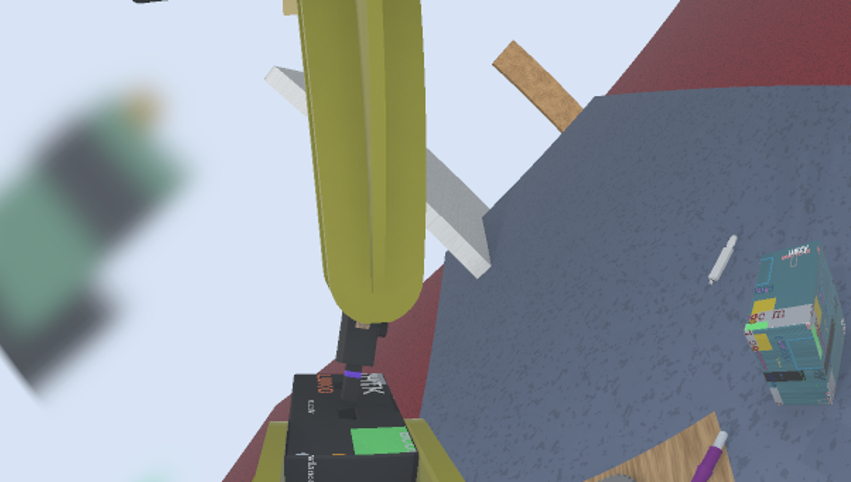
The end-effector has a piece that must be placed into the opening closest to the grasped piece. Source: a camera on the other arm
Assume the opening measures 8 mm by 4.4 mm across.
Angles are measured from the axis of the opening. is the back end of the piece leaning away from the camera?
yes
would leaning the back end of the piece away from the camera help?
no
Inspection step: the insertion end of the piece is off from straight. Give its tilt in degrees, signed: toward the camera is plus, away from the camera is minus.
18.3°
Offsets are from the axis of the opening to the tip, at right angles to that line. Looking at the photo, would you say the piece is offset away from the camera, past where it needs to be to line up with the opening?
Yes
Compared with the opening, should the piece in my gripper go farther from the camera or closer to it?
It should go closer to the camera.
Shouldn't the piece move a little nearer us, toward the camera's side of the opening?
Yes
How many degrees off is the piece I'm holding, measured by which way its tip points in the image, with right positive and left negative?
-6.6°
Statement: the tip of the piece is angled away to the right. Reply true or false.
false
